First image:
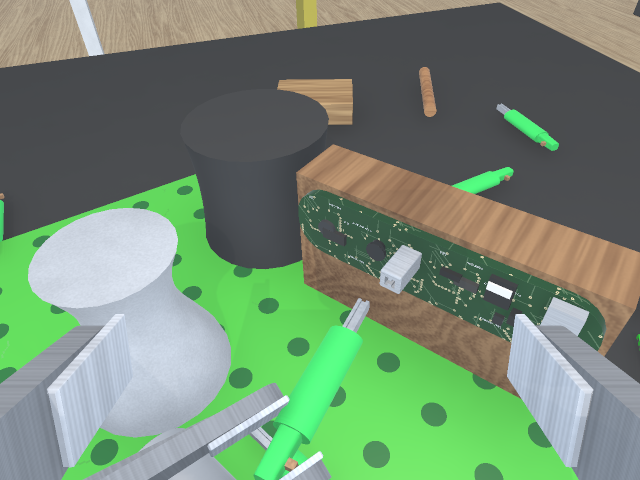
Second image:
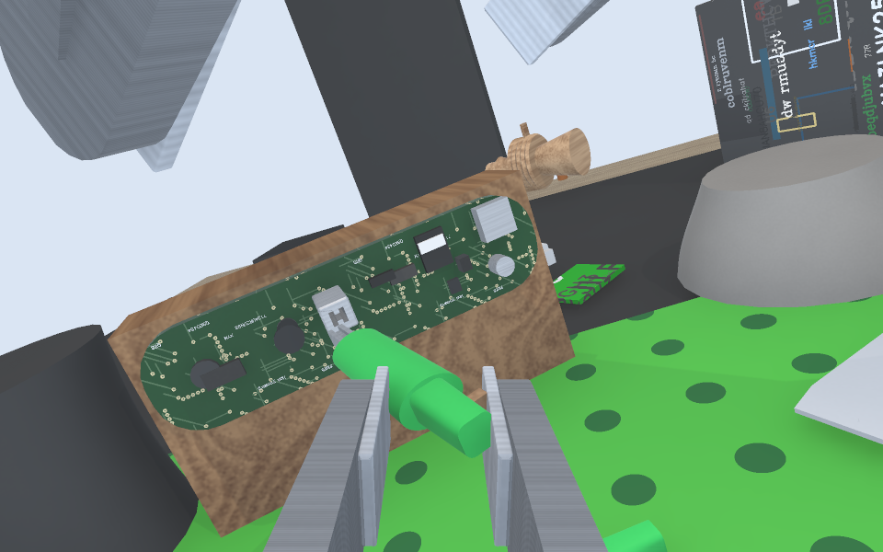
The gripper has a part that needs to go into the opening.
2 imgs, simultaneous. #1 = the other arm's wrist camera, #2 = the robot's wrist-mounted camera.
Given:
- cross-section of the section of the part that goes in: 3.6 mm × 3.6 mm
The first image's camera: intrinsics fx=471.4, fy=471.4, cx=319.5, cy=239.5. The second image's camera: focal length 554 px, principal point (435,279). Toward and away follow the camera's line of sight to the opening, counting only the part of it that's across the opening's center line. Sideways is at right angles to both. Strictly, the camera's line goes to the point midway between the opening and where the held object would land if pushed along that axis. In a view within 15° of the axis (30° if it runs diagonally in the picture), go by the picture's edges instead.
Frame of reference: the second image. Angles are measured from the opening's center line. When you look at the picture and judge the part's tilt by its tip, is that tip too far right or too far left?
The tip is too far left.
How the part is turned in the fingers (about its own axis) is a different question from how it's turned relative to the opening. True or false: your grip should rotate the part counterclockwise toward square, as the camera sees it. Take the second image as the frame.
False
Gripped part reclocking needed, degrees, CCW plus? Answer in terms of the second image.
-24°
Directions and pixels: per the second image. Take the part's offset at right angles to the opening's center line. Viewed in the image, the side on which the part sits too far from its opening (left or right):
Left
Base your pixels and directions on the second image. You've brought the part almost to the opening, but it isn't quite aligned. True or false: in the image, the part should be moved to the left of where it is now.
False
